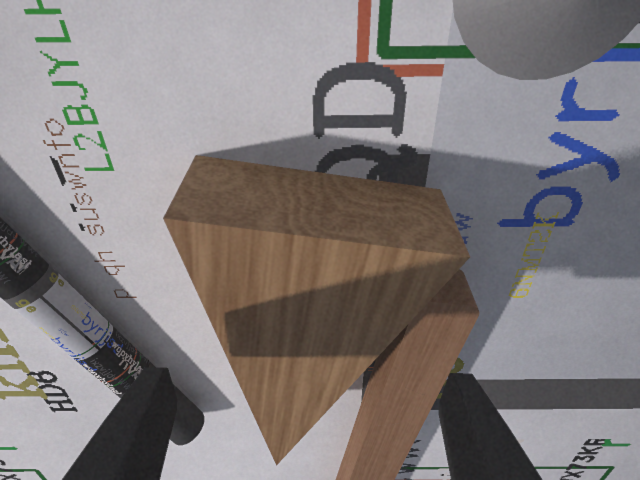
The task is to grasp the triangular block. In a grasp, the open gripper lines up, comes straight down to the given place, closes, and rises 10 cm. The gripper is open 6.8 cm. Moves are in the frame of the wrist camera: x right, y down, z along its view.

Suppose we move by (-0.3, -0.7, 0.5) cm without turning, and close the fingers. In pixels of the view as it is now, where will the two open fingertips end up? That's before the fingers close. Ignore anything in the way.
(168, 351) and (428, 356)

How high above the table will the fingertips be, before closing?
3.7 cm

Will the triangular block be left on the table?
Yes
